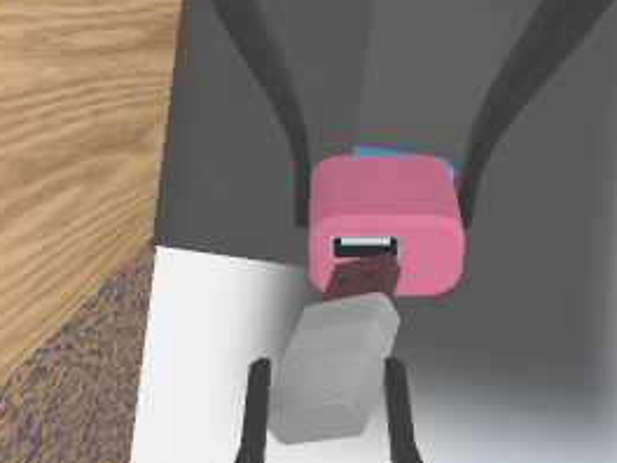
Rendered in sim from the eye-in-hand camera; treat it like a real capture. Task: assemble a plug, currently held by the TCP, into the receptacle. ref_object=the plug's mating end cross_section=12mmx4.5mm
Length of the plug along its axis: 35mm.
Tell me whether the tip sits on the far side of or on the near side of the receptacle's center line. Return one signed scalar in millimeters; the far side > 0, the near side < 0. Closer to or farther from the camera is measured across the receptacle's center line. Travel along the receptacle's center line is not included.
-4.9
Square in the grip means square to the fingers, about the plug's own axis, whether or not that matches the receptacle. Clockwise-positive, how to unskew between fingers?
+28°
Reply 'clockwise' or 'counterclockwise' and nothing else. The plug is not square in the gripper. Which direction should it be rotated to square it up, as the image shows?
clockwise
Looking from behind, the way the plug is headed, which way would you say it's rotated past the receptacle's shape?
Counterclockwise.
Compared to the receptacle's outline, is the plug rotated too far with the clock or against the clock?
against
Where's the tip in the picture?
[368, 266]
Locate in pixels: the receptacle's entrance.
[365, 247]
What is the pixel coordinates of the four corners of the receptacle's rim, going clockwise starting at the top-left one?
[333, 237], [398, 237], [397, 257], [333, 257]
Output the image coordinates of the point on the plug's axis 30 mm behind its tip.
[322, 396]
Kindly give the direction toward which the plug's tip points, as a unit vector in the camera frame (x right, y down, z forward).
[0.25, -0.49, 0.84]
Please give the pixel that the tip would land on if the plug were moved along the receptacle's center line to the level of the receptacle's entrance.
[365, 227]
